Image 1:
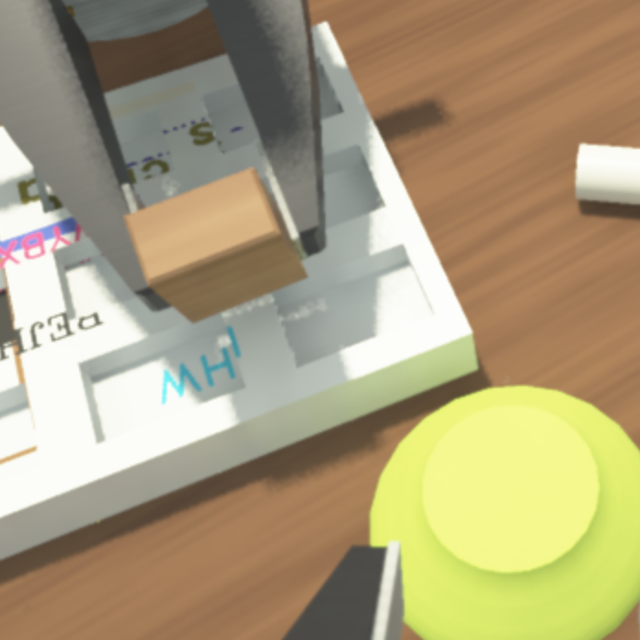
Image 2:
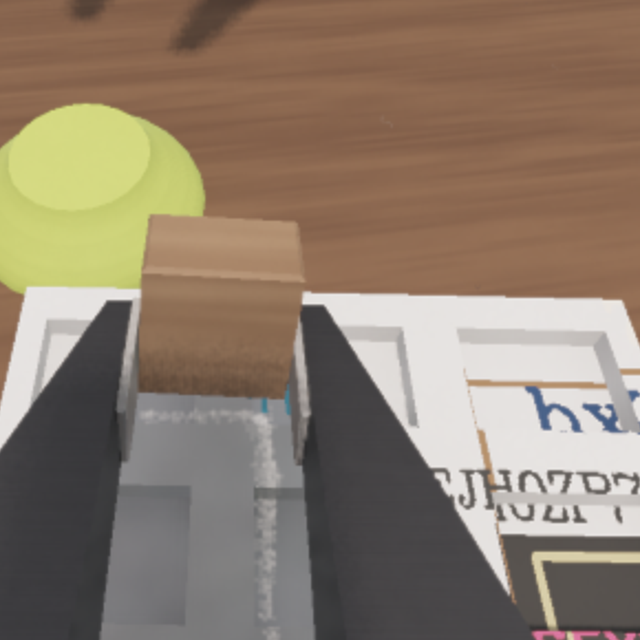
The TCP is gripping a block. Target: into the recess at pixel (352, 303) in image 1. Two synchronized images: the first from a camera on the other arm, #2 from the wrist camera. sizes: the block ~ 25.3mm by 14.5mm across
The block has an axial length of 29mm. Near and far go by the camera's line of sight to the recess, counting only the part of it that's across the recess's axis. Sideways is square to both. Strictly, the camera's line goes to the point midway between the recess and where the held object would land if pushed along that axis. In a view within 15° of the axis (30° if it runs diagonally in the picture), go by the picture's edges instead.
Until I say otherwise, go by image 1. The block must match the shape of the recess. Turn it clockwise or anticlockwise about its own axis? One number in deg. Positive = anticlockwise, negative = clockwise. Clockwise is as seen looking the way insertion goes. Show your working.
Across its leading end, its midline runs from (186, 292) to (293, 250)
Matched to the recess, that would run from (186, 292) to (293, 250)
So it's rolled about 0°
=> 0
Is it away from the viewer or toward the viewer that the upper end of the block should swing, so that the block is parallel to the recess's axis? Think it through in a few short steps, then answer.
Leading end at (240, 271)
20 mm back along its center line: (214, 239)
If it were straight, that would be at (211, 214)
The difference has a component of 21.9 px toward the viewer
At about 4.04 px/mm, that's 21.9 / 4.04 = 5.4 mm
Its upper end leans asin(5.4 / 20) = 16° that way, so its leading end points away from the viewer
=> away
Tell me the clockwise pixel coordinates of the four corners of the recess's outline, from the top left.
(269, 291), (403, 242), (435, 314), (296, 367)
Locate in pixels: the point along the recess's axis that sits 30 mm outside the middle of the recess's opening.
(323, 224)
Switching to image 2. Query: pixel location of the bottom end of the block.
(211, 365)
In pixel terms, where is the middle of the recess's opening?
(116, 368)
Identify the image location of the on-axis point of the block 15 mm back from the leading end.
(217, 305)
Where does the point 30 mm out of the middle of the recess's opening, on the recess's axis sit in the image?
(101, 292)
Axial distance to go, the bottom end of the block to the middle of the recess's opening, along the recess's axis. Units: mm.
16.3 mm
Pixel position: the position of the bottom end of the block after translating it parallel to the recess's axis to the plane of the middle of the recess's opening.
(211, 402)
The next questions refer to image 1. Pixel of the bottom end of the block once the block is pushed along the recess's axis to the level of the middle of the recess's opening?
(260, 311)
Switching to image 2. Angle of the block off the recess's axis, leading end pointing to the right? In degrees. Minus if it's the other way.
-6
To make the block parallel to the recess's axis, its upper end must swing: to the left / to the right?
left
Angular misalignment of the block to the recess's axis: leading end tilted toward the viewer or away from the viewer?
toward
